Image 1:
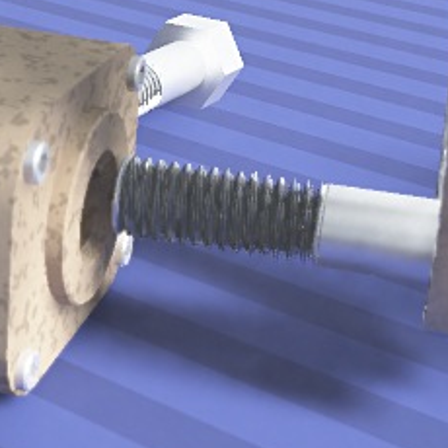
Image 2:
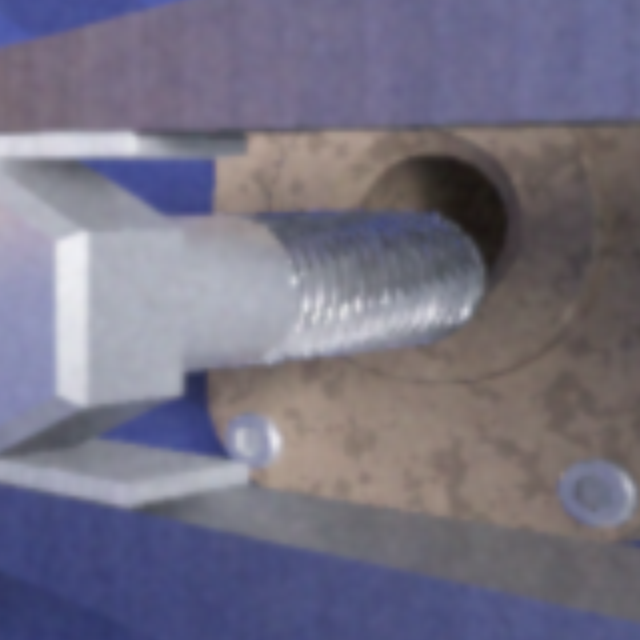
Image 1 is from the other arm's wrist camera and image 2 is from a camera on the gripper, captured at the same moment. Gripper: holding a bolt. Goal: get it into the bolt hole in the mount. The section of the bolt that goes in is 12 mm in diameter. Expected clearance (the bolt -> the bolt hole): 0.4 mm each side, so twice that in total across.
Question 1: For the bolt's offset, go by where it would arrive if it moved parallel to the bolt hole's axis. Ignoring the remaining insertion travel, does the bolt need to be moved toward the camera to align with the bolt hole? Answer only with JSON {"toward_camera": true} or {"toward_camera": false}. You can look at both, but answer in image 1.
{"toward_camera": true}

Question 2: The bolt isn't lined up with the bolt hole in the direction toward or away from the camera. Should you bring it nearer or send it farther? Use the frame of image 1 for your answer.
Nearer

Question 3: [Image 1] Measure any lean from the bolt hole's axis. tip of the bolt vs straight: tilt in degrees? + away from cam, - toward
-3°

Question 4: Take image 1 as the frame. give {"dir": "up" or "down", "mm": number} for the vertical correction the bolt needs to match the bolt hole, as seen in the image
{"dir": "down", "mm": 2.5}

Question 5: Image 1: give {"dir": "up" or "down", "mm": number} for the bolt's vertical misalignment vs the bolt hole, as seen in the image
{"dir": "up", "mm": 2.5}

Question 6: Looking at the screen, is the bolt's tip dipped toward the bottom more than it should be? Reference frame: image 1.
Yes
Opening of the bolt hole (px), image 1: (99, 208)
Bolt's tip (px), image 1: (120, 194)
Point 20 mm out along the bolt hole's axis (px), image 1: (236, 233)
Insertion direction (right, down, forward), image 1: [-0.95, -0.17, 0.26]
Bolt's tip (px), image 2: (415, 276)
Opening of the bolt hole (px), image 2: (418, 223)
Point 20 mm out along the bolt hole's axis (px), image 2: (293, 211)
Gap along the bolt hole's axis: 1.7 mm
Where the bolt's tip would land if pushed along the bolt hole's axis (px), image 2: (425, 276)
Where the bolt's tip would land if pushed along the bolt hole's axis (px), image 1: (109, 192)
